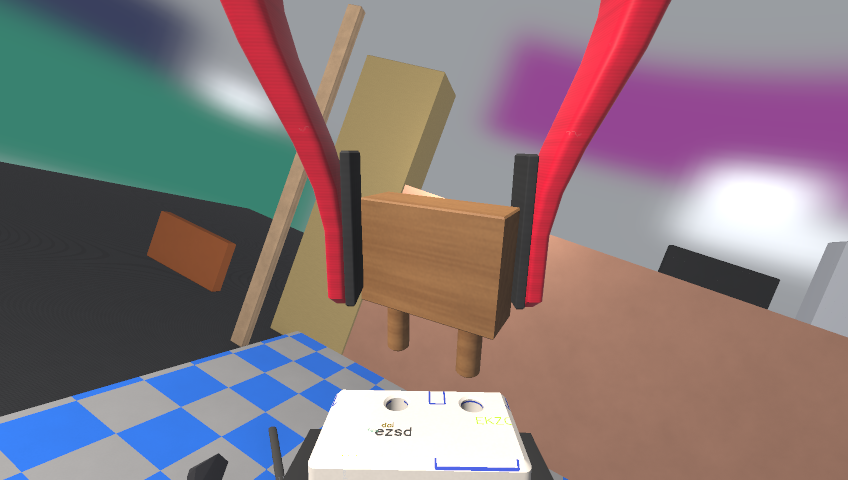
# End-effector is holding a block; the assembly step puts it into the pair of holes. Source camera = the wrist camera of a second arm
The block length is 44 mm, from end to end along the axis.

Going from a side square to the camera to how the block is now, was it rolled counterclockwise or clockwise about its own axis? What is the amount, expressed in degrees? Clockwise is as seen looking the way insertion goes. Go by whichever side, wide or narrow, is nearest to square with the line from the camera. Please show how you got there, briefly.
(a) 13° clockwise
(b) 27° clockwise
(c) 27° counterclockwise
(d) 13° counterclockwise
Across its tip, its midline runs from [389, 342] to [478, 375]
Square to the camera, that would run from [381, 355] to [481, 360]
So it's rolled about 27° clockwise
Answer: b

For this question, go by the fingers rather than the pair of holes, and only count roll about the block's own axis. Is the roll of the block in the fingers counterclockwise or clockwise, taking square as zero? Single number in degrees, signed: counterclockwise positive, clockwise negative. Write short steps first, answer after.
Across its tip, its midline runs from [389, 342] to [478, 375]
Square in the fingers, that would run from [380, 356] to [481, 359]
So it's rolled about 29° clockwise
Answer: -29

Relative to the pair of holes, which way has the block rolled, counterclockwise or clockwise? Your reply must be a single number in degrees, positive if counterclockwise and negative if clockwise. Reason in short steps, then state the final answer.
Across its tip, its midline runs from [389, 342] to [478, 375]
Matched to the pair of holes, that would run from [380, 356] to [481, 359]
So it's rolled about 29° clockwise
Answer: -29

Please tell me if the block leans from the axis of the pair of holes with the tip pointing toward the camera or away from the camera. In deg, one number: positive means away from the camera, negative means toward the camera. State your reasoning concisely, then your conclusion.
Tip at [431, 358]
30 mm back along its center line: [434, 255]
If it were straight, that would be at [433, 251]
The difference has a component of 3.1 px toward the camera
At about 0.76 px/mm, that's 3.1 / 0.76 = 4.1 mm
Its back end leans asin(4.1 / 30) = 8° that way, so its tip points away from the camera
Answer: 8

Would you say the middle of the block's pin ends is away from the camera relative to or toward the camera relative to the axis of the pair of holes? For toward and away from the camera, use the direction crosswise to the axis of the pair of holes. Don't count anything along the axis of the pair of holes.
Toward
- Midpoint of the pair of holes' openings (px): [434, 403]
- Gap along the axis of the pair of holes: 15.0 mm
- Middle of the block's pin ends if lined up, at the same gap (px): [435, 354]
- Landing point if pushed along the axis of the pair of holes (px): [429, 407]
